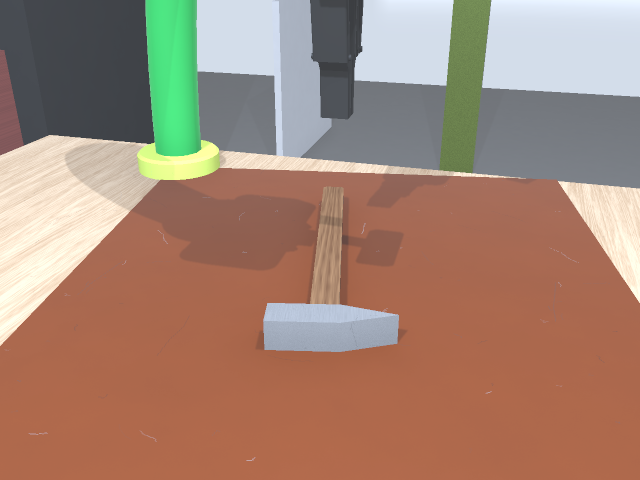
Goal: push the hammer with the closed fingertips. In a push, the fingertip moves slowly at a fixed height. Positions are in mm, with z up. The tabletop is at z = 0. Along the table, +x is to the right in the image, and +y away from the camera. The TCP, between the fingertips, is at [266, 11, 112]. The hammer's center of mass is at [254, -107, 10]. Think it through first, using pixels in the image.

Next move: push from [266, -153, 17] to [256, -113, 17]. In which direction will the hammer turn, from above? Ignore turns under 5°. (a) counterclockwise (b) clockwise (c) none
Center of mass: [320, 312]
Path: [341, 343] to [324, 307]
Looking along the push, its line passes 1 mm right of the center of mass.
That leaves almost no lever to turn it.
Answer: c
